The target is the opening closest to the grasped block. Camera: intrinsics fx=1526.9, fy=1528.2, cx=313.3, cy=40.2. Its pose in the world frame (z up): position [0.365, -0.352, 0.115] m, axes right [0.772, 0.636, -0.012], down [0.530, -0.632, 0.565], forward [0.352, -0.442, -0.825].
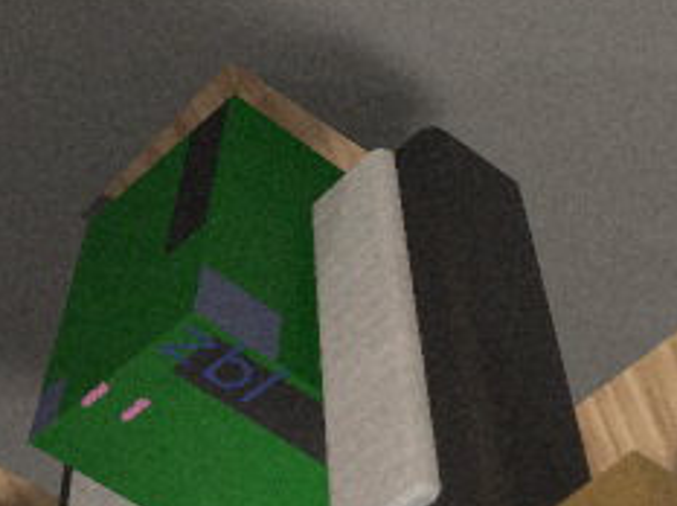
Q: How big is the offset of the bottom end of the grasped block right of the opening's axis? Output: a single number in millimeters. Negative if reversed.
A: -0.2
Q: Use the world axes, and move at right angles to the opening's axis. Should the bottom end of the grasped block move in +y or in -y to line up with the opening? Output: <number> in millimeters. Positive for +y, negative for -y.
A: 0.2
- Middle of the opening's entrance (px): [285, 225]
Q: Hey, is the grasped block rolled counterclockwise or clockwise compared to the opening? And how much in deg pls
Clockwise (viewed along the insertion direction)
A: Clockwise, 2°
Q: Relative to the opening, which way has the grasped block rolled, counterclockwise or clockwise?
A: Clockwise
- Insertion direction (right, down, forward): [0.01, -0.57, 0.82]
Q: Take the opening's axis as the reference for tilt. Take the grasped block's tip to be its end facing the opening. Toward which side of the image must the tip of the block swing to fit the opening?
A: Left
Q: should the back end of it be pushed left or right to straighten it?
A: right
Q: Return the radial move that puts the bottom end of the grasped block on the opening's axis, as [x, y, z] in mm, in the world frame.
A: [0.1, 0.2, 0.0]
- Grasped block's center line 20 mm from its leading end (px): [258, 426]
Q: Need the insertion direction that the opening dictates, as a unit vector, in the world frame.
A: [0.00, 0.00, -1.00]
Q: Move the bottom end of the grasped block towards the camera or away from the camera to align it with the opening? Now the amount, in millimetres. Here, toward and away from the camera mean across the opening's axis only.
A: Towards, 0.1 mm
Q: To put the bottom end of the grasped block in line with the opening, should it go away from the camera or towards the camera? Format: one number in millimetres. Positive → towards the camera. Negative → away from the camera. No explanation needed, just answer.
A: 0.1
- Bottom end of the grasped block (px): [282, 241]
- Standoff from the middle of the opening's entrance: 2.1 mm
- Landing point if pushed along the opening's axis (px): [283, 225]
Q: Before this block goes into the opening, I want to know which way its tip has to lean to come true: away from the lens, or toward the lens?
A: Away from the lens
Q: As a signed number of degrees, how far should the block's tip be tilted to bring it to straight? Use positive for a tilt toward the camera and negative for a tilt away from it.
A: -3°
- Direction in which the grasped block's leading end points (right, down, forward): [0.08, -0.60, 0.80]
